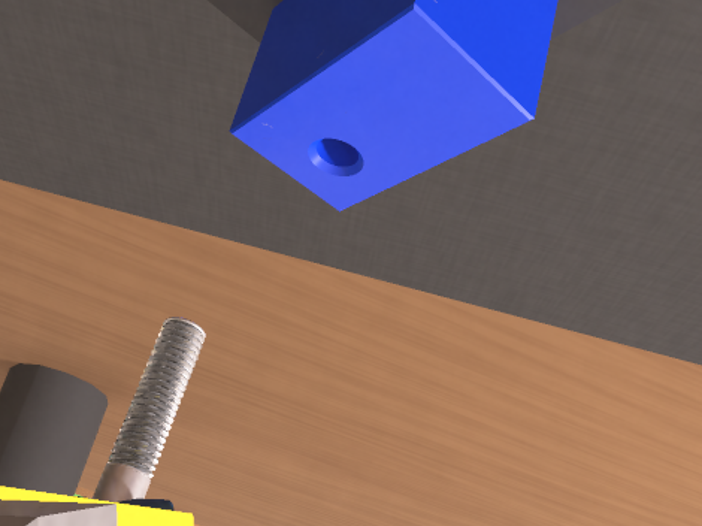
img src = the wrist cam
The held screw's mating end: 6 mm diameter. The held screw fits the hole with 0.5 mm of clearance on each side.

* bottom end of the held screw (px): (185, 328)
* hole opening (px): (335, 157)
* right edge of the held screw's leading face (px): (205, 335)
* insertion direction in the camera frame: [0.24, -0.90, 0.36]
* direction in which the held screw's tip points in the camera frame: [0.25, -0.86, 0.44]
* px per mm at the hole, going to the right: 6.3
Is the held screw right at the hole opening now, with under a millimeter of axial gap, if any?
no
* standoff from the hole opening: 38.8 mm
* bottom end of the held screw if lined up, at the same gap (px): (271, 374)
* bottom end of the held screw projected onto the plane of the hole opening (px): (262, 104)
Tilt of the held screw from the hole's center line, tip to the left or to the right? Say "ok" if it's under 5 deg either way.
ok
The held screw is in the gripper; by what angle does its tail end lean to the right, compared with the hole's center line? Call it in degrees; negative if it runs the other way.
-2
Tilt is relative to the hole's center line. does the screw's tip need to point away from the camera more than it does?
no
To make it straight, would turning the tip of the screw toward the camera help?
Yes
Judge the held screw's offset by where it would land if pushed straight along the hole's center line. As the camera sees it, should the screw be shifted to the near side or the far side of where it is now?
the far side
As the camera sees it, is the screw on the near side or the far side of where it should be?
the near side
